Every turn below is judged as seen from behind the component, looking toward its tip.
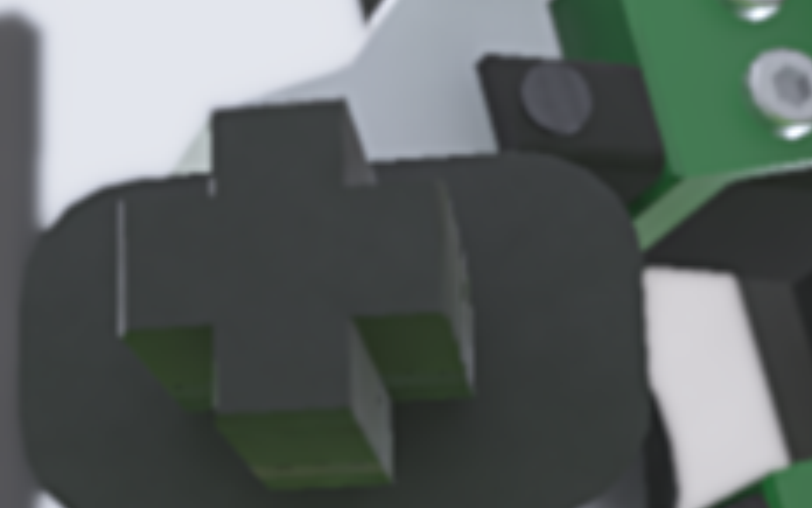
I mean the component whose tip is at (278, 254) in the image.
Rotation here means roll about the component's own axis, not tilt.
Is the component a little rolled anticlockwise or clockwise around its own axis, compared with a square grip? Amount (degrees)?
12 degrees anticlockwise

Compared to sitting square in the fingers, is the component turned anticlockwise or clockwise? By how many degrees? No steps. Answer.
12 degrees anticlockwise

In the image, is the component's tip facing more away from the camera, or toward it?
Toward
